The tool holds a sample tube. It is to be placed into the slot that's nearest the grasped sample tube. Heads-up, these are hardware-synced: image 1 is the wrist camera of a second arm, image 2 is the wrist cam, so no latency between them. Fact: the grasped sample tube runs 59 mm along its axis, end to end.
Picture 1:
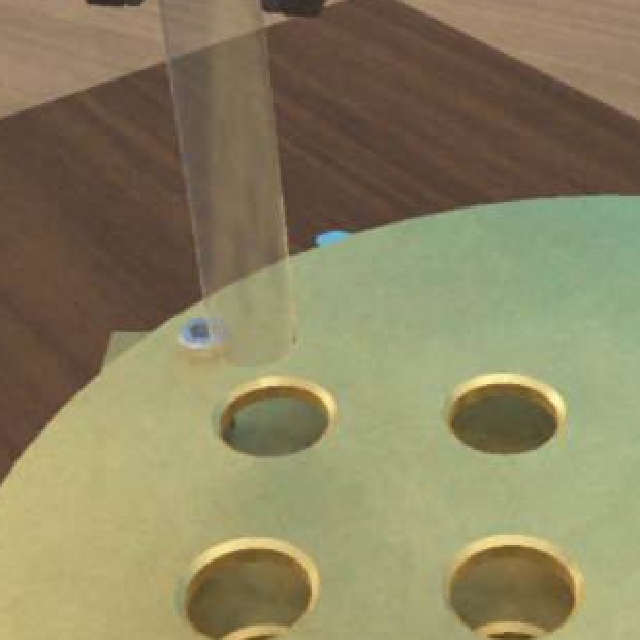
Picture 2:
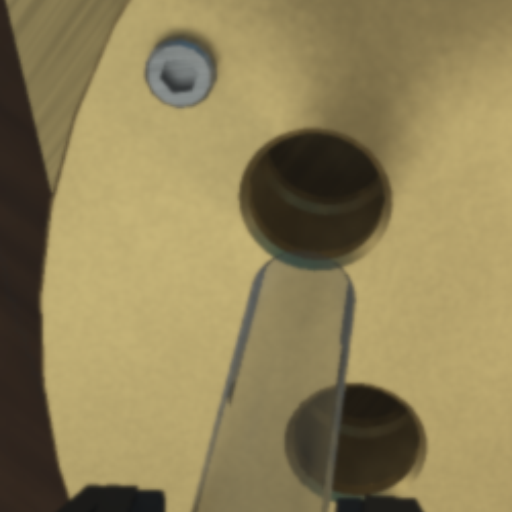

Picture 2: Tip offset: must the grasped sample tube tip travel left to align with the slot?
Yes
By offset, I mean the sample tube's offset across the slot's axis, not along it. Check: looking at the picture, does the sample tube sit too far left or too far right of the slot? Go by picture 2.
Too far right
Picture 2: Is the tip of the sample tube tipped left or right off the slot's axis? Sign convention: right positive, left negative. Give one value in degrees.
0
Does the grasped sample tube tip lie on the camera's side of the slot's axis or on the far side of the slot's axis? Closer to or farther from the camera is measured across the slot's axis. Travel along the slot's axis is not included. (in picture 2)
Far side
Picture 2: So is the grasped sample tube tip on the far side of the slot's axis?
Yes
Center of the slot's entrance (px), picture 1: (273, 415)
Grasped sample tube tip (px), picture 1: (254, 344)
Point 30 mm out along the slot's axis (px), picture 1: (247, 205)
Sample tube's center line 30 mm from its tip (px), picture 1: (223, 106)
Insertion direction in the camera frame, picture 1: [0.01, 0.79, 0.62]
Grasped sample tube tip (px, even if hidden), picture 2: (303, 294)
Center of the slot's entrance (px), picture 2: (315, 200)
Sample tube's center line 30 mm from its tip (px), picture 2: (269, 467)
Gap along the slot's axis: 13.7 mm
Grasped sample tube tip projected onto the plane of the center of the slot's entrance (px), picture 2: (315, 234)
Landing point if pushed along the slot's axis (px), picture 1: (266, 435)
